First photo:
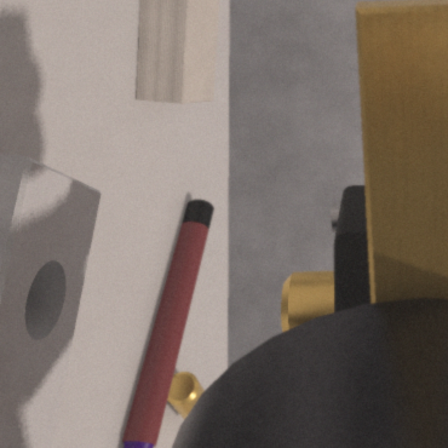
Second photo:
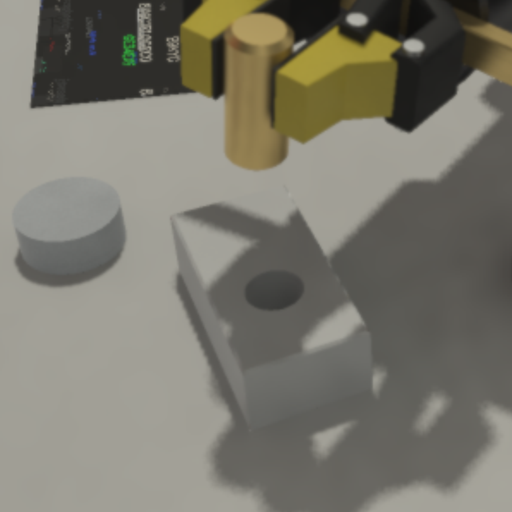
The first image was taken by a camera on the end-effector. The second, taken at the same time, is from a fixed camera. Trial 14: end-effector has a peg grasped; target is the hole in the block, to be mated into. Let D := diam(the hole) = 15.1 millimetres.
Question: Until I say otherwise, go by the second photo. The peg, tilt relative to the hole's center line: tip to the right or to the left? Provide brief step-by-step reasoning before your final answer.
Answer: Tip at (256, 154)
30 mm back along its center line: (258, 53)
If it were straight, that would be at (244, 47)
The difference has a component of 13.6 px to the right
At about 4.68 px/mm, that's 13.6 / 4.68 = 2.9 mm
Its tail end leans asin(2.9 / 30) = 6° that way, so its tip points to the left
So: Left

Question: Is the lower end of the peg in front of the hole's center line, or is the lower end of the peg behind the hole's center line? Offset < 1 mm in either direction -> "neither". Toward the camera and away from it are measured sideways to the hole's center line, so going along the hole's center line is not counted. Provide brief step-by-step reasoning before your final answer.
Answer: The second photo: tip at (256, 154), hole at (274, 290)
The first photo: tip at (286, 309), hole at (46, 299)
Let g be the gap along the axis, d the offset away from the second photo's camera, and s the offset to the right in the second photo
s ≈ -0.7 mm
In the second photo it looks 32.3 mm out along the axis: 0.73 g + 0.68 d = 32.3
In the first photo it looks -1.6 mm across the axis (down is positive): 0.97 d - 0.22 s = -1.6
Solving: g = 45.9 mm, d = -1.8 mm
So: In front

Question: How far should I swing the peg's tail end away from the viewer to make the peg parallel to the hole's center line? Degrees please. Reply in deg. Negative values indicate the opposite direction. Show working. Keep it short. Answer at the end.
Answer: Tip at (256, 154)
30 mm back along its center line: (258, 53)
If it were straight, that would be at (244, 47)
The difference has a component of 6.6 px toward the viewer
At about 2.45 px/mm, that's 6.6 / 2.45 = 2.7 mm
Its tail end leans asin(2.7 / 30) = 5° that way, so its tip points away from the viewer
So: 5
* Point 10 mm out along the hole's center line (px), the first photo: (99, 303)
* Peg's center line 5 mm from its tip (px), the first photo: (311, 308)
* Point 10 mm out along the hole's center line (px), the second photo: (271, 261)
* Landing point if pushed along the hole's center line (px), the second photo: (272, 295)
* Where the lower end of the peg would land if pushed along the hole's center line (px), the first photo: (51, 291)
